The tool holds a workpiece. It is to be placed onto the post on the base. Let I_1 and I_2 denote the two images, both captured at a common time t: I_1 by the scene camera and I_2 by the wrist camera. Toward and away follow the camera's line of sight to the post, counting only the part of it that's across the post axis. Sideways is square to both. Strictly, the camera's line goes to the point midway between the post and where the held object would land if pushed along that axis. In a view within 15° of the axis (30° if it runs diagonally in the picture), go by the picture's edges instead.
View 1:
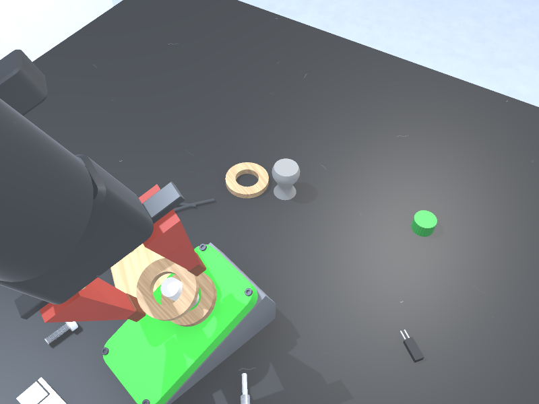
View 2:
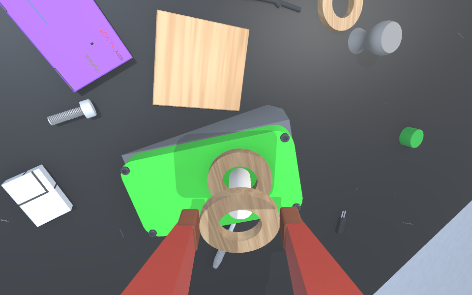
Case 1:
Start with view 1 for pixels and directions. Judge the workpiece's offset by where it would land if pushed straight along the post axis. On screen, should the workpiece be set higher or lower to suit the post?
higher
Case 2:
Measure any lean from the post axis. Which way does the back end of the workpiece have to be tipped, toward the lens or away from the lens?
Away from the lens
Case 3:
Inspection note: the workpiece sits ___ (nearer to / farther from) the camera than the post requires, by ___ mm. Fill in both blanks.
Nearer to, 2.6 mm
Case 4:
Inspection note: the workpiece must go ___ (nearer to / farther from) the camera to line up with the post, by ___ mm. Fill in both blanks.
Farther from, 2.6 mm
